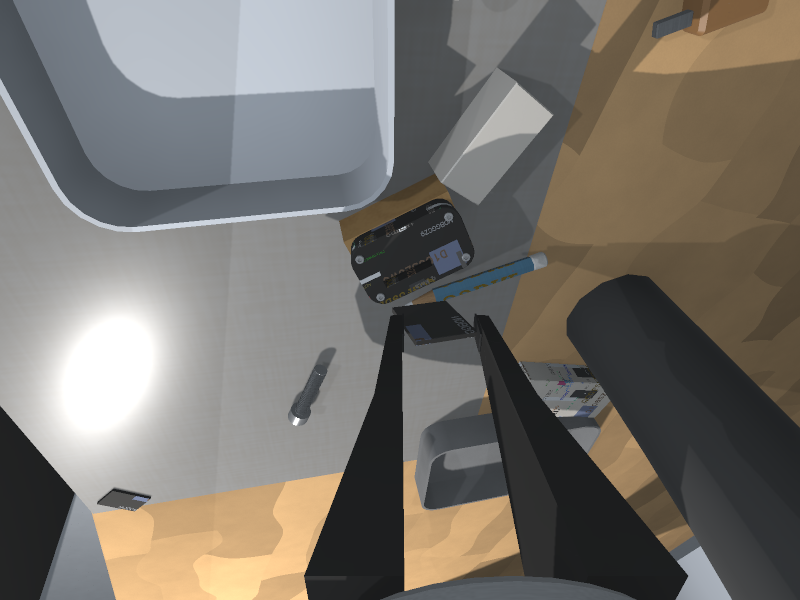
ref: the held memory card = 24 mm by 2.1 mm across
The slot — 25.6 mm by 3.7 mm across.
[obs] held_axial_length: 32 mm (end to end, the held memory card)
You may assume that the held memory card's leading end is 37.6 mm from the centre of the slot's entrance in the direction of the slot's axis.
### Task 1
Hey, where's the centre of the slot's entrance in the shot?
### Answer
(408, 273)
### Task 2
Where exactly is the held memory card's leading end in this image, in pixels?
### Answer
(419, 306)
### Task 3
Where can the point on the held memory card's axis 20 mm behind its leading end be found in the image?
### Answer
(435, 325)
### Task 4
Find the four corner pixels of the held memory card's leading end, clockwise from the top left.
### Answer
(391, 307), (445, 300), (445, 304), (391, 311)
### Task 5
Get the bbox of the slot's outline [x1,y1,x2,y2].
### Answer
[383, 259, 432, 287]
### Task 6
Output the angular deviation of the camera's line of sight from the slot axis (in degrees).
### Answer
24
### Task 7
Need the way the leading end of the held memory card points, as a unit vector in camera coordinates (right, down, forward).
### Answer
[-0.28, -0.36, 0.89]
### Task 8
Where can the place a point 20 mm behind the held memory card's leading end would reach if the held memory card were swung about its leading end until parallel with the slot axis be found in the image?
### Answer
(426, 329)
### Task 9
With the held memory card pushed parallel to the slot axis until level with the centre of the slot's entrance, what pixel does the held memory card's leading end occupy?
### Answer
(408, 271)
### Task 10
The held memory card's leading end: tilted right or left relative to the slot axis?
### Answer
Left
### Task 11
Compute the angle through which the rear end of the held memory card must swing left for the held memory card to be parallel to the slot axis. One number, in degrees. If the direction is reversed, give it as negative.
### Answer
12
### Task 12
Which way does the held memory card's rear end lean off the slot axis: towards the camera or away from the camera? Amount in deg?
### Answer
1° towards
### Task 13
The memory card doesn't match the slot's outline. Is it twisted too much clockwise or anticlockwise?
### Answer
clockwise
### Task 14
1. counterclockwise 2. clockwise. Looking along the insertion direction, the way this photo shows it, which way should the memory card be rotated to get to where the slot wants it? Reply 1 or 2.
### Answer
1
